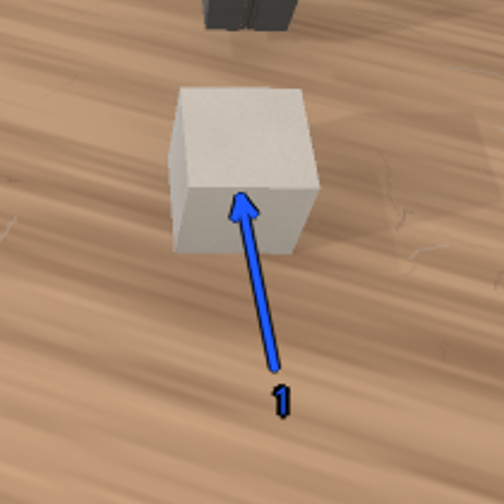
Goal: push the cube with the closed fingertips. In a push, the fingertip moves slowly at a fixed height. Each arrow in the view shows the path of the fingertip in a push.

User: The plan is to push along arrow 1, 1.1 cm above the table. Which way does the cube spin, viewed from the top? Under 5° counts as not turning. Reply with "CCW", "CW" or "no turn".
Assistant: no turn
